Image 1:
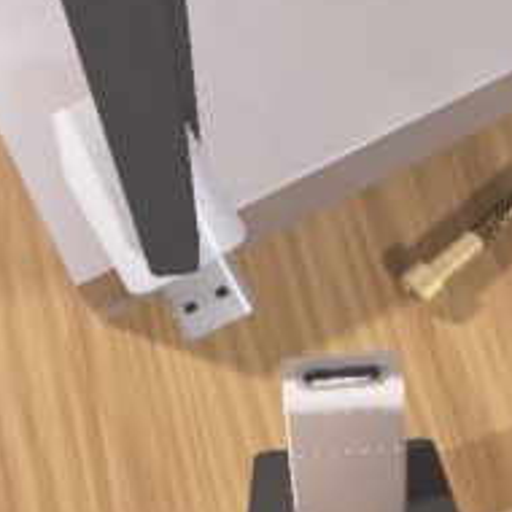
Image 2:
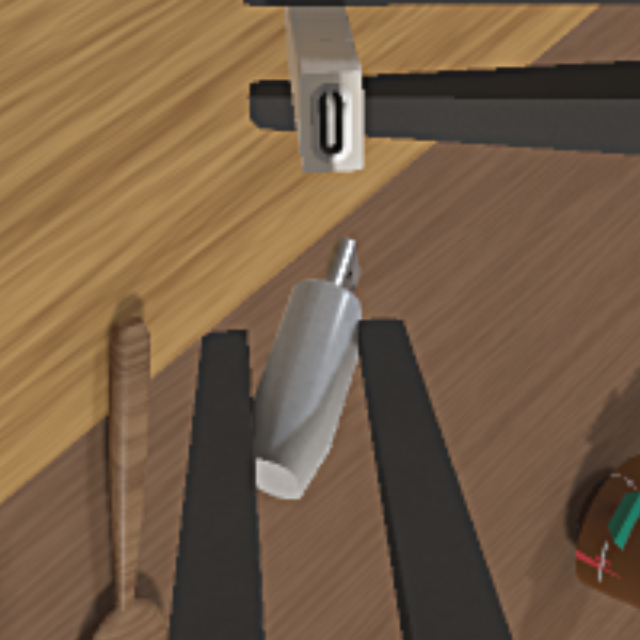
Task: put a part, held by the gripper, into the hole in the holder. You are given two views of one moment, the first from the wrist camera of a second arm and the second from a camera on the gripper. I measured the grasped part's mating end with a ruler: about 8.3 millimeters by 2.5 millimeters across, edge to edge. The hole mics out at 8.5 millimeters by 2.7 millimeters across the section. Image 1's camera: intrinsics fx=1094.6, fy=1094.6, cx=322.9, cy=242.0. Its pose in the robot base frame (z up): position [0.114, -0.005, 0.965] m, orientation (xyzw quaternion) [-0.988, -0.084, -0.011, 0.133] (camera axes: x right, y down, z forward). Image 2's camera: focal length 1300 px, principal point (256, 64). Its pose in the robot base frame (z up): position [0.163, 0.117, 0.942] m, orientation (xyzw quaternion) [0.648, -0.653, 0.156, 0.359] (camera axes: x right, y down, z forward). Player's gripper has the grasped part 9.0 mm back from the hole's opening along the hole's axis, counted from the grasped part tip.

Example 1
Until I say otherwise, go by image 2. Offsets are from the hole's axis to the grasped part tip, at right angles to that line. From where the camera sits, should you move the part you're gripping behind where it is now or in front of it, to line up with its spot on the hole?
In front
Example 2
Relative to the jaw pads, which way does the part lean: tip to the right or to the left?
right
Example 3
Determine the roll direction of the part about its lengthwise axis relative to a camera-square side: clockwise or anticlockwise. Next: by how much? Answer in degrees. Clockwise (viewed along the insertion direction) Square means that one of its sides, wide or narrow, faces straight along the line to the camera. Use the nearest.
13° anticlockwise
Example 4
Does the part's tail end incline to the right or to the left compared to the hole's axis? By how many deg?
25° left
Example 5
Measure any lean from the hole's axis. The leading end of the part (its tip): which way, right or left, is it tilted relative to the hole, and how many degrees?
Right, 25°
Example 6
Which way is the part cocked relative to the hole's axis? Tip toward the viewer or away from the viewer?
toward
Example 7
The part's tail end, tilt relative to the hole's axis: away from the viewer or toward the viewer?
away
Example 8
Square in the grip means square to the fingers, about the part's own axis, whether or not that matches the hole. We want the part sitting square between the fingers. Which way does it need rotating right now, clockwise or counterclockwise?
It needs rotating clockwise, by 5°.
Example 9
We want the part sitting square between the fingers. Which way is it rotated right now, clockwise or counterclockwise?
Right now it's rotated counterclockwise, by 5°.
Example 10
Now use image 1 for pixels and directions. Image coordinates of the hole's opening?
(341, 375)
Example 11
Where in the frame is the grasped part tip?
(223, 324)
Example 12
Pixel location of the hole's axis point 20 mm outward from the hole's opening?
(332, 222)
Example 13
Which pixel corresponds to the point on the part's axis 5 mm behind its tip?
(200, 282)
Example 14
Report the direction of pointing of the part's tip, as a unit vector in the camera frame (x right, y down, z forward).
[0.46, 0.87, 0.18]
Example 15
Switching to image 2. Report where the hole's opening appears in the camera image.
(331, 123)
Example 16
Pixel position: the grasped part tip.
(348, 255)
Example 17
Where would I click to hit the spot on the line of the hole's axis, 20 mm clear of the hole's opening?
(349, 222)
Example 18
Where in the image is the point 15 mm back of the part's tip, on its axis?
(308, 375)
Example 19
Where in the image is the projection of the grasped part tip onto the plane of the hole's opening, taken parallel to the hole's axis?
(340, 210)
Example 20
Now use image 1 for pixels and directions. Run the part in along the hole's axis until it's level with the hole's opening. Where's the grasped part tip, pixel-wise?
(232, 388)
